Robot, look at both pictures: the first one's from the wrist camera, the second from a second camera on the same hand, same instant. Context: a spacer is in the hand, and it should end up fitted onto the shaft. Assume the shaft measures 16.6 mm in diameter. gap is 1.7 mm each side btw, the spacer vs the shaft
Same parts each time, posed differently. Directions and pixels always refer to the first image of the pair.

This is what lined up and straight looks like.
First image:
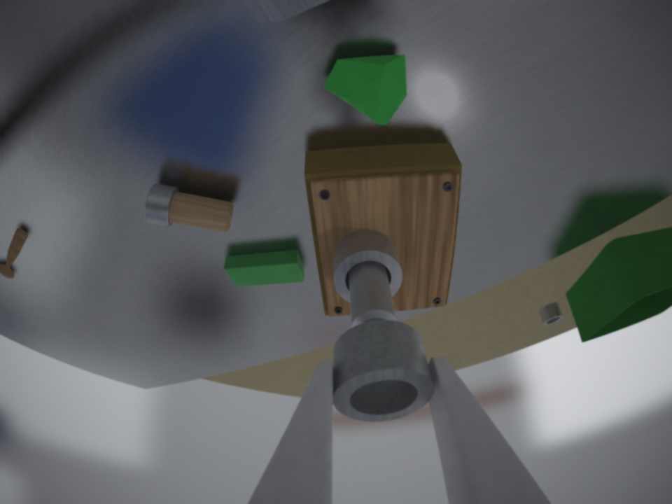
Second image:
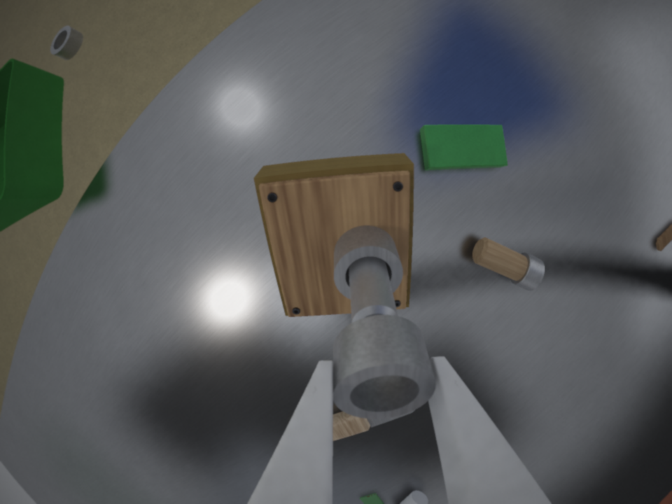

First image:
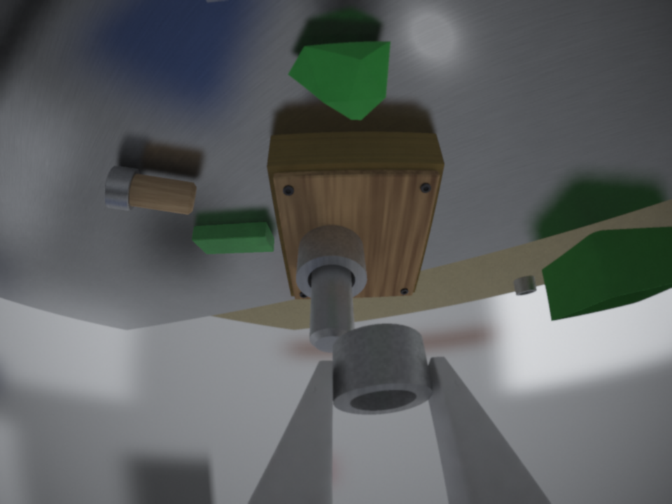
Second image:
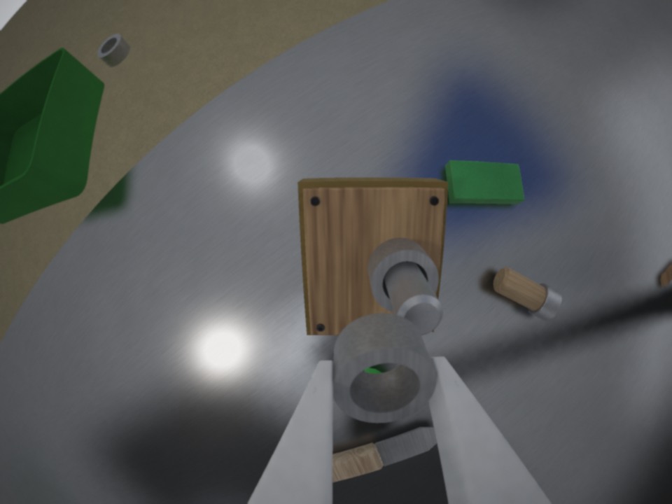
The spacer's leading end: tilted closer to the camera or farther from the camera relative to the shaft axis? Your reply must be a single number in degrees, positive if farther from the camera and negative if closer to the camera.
0.0

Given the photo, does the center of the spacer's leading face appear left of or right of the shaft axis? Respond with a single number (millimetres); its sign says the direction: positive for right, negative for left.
15.3

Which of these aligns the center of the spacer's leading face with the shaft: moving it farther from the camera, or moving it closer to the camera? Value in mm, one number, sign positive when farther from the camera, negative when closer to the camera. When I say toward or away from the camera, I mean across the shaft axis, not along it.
7.4

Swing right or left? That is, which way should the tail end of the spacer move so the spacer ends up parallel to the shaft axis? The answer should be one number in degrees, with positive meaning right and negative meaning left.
0.0

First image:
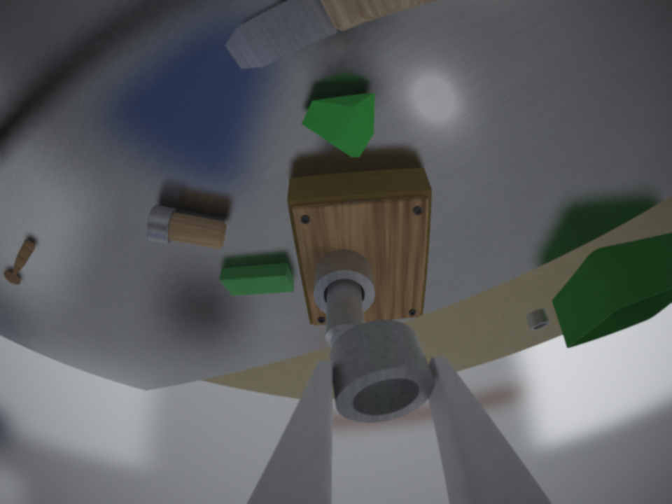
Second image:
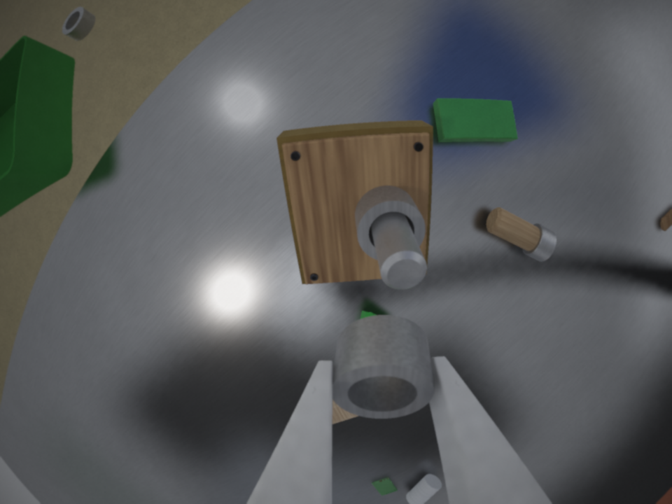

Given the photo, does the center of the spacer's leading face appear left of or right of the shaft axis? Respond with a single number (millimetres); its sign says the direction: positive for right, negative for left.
10.0

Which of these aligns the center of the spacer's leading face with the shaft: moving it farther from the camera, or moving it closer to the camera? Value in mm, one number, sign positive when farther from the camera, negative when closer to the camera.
14.7

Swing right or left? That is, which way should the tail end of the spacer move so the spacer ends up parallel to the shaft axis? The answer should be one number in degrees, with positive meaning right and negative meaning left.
-6.1

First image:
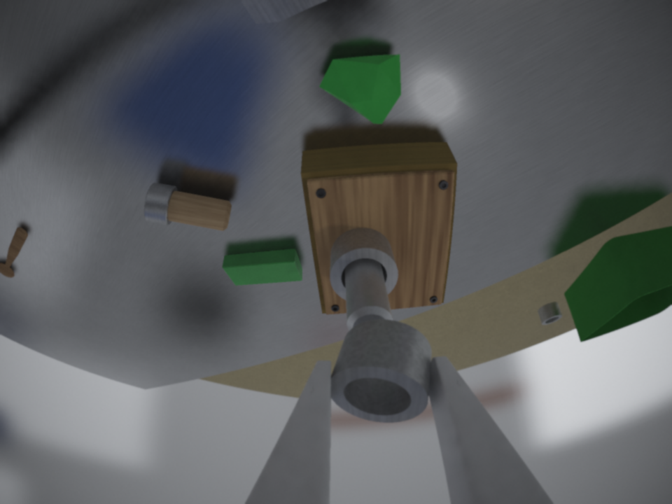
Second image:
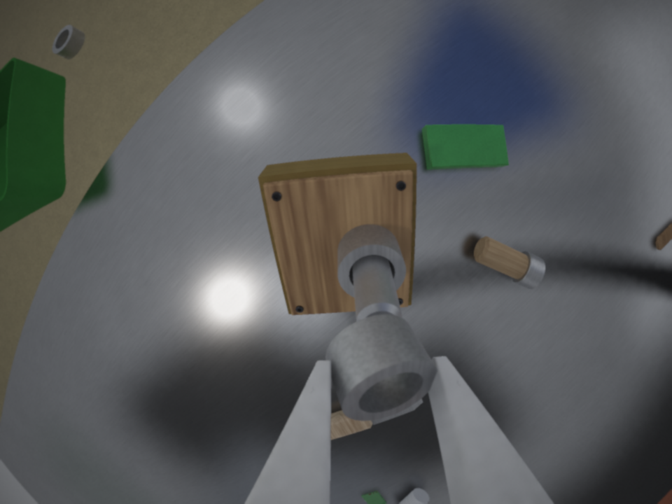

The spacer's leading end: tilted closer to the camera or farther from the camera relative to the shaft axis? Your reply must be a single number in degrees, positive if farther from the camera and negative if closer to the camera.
3.0

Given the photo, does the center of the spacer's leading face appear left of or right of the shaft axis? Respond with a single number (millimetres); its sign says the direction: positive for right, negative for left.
4.4

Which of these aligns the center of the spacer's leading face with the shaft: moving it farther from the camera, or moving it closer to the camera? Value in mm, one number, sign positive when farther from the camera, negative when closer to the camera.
-1.2

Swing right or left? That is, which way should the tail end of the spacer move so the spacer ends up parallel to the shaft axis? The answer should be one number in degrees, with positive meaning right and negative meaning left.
15.0

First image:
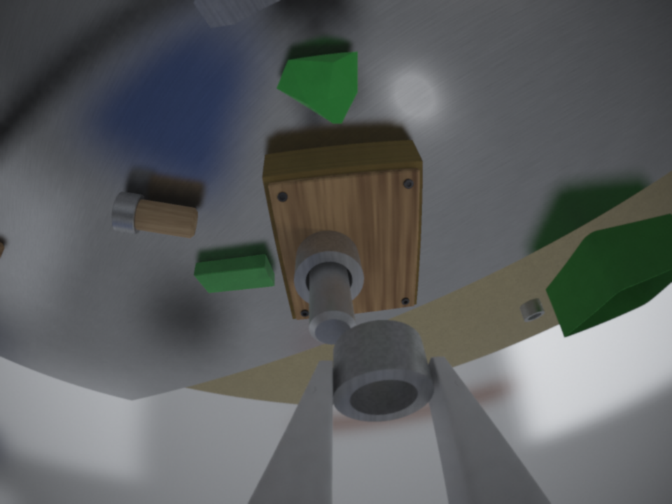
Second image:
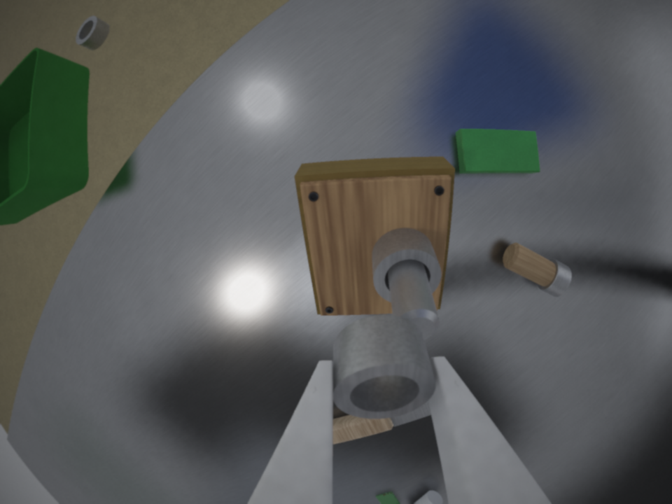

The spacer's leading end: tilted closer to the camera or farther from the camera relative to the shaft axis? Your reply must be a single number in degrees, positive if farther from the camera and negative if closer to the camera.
-0.4

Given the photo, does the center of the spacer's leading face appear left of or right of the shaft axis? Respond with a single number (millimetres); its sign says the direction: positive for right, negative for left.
14.1

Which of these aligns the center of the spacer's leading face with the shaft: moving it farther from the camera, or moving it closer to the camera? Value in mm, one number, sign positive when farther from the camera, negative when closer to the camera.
-3.0

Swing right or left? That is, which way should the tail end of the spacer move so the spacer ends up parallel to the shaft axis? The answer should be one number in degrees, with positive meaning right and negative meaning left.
3.7

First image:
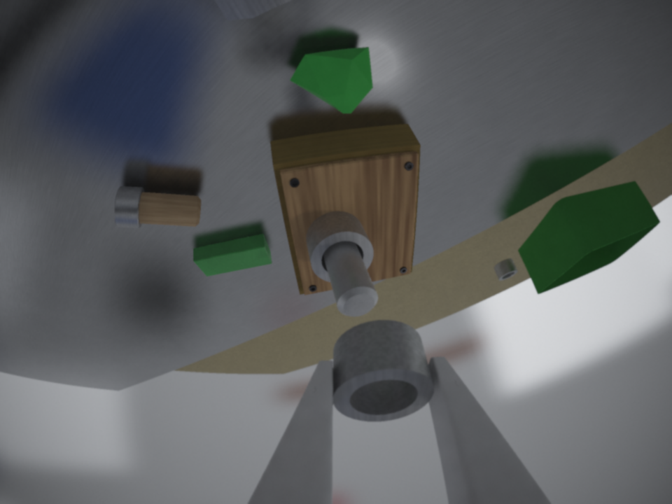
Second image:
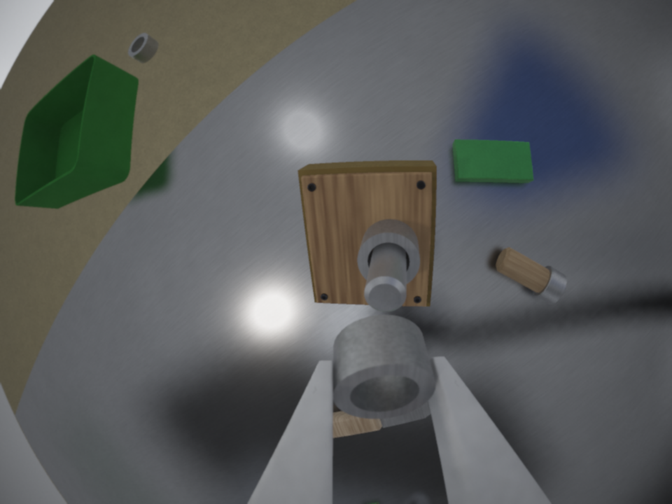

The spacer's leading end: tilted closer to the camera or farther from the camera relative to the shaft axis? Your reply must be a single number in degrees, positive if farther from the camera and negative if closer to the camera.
8.6

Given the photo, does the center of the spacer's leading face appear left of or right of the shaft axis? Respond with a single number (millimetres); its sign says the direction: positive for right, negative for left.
1.1

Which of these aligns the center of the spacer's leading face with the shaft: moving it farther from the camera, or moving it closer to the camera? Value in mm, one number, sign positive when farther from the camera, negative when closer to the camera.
3.2

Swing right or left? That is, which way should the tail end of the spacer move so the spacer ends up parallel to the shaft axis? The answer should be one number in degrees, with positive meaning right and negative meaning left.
9.1
